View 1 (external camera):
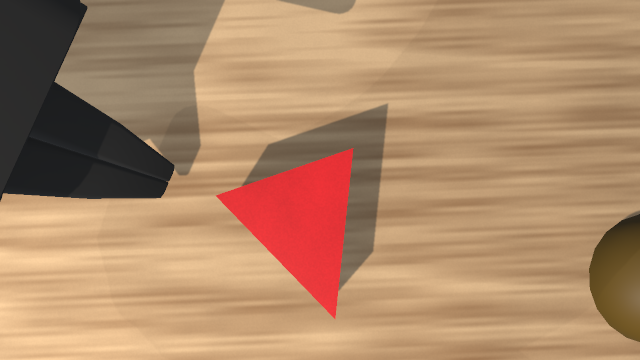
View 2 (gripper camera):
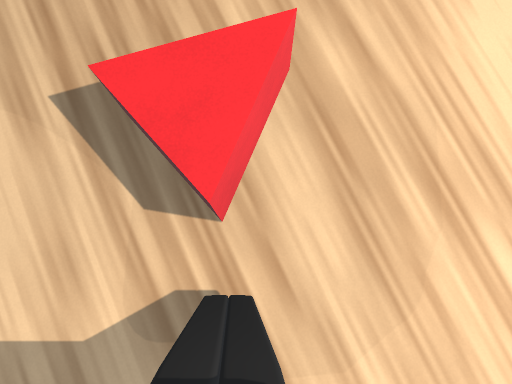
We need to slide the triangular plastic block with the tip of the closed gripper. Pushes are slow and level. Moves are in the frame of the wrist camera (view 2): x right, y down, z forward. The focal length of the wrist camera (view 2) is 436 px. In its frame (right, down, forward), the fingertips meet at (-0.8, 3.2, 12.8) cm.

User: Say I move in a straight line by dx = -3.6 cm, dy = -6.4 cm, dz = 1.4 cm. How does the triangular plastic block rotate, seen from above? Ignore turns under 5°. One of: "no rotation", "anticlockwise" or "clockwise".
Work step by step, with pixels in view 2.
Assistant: The push goes from (228, 300) to (120, 93).
In view 2, it goes mostly up.
The center of mass is at (206, 114).
The push's line passes left of the center of mass.
Pushing up, left of the center of mass, turns it clockwise.
Answer: clockwise

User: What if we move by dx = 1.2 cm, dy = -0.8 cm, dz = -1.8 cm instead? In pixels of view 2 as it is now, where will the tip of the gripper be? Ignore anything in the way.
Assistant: (270, 287)
